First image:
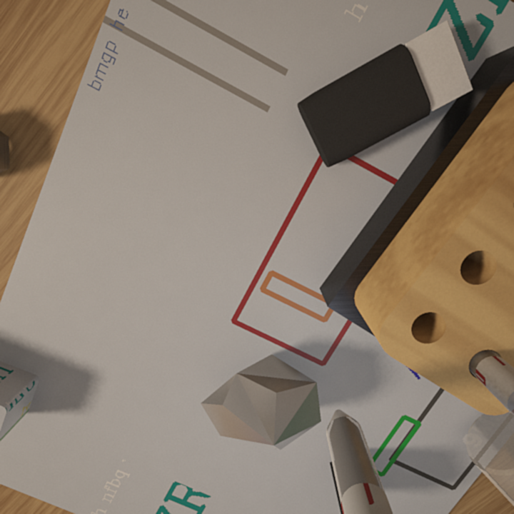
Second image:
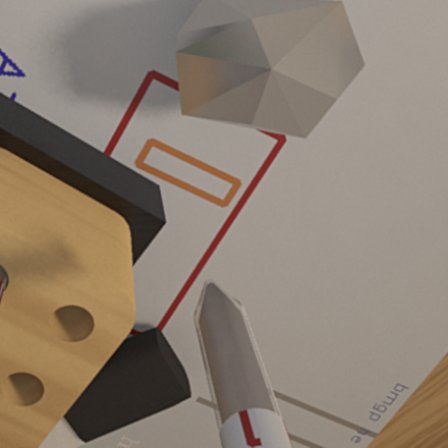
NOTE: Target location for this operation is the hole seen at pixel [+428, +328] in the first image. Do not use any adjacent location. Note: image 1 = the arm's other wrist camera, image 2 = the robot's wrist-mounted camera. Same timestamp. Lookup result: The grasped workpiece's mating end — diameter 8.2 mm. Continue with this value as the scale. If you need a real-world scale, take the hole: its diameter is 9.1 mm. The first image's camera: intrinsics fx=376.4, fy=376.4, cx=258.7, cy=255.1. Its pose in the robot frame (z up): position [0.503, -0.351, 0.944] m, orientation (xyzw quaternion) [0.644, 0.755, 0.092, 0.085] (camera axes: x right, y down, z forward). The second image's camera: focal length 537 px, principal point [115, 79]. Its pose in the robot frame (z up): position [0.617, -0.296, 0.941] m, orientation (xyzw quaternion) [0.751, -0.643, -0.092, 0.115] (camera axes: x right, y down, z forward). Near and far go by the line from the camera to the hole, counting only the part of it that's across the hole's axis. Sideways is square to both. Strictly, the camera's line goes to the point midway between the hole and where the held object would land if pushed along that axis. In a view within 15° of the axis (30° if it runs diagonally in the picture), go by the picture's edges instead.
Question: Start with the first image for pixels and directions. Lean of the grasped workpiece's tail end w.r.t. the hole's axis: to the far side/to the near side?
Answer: near side
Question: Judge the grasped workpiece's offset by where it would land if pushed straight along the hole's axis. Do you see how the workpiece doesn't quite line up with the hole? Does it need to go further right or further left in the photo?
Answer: It needs to go further right.
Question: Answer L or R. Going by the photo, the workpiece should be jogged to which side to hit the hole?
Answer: R
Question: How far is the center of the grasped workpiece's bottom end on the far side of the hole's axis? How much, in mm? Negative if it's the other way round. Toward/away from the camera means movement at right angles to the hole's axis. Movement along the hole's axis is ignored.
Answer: 2.5
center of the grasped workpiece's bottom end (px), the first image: [338, 413]
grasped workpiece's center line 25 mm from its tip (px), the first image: [362, 495]
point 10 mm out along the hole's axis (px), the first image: [446, 346]
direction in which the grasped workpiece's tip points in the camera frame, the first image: [0.03, -0.19, 0.98]
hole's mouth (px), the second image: [71, 323]
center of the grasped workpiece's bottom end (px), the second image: [210, 283]
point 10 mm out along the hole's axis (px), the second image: [68, 363]
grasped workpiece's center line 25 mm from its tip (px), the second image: [248, 419]
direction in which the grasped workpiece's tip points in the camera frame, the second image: [-0.03, -0.34, 0.94]
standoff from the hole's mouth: 11.0 mm
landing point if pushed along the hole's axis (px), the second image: [199, 246]
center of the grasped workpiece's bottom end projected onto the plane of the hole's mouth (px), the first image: [330, 387]
